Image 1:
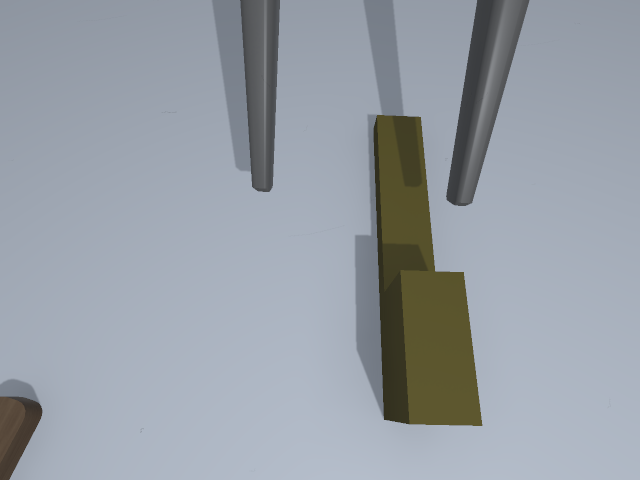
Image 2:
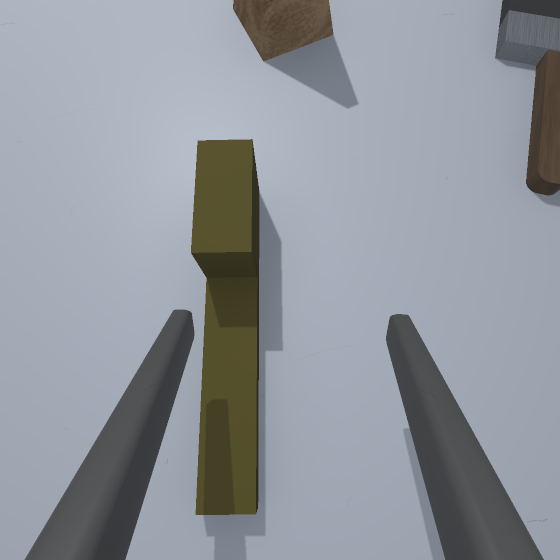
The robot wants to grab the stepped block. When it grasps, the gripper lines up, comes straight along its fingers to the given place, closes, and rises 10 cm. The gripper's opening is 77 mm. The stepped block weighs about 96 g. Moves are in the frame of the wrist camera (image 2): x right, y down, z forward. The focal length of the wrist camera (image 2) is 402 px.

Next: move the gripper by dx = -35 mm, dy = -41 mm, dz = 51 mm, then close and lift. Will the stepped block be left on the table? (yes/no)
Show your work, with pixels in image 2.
Open fingertips: (146, 234) and (293, 236)
Their height above the table: 14 mm
Way in: clear.
The fingers overlap it by 36 mm from their tips.
Width at the pads: 26 mm
Once gripped, the pads press on it head-on.
Weight: about 96 g
Center of mass: (230, 274)
The pads can hold that.
Answer: no

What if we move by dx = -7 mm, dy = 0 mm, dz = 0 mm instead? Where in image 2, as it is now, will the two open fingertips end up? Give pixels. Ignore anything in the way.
(175, 323) and (369, 327)

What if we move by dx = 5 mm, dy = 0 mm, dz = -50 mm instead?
(173, 342) and (457, 349)
